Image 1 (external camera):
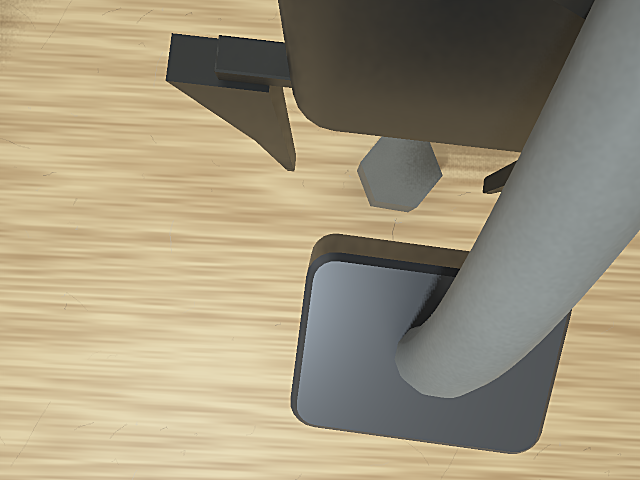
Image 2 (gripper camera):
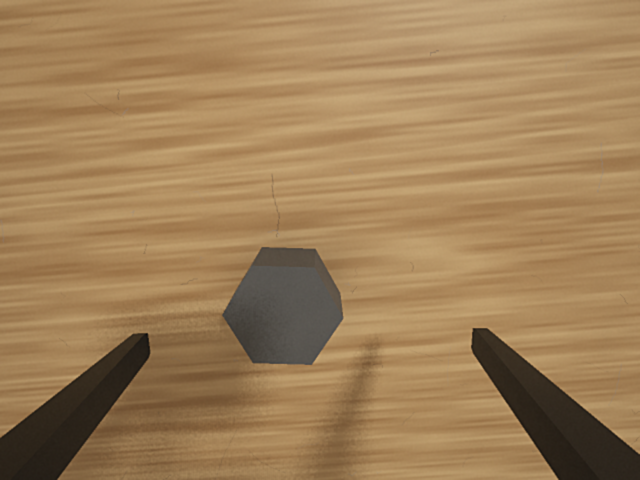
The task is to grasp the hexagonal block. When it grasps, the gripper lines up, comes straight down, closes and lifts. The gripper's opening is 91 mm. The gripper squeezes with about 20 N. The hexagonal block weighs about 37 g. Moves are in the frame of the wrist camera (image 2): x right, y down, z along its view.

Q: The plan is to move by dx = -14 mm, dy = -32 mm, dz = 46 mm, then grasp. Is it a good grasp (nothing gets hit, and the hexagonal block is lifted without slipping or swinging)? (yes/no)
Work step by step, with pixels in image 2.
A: Open fingertips: (162, 233) and (393, 229)
Their height above the table: 21 mm
Way in: clear.
Between the pads: nothing. They close 8 mm to the side of it.
Answer: no

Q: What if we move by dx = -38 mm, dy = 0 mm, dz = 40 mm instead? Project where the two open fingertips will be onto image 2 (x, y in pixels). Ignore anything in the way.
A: (92, 316) and (332, 313)

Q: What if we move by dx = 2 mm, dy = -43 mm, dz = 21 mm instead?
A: (182, 199) and (456, 194)
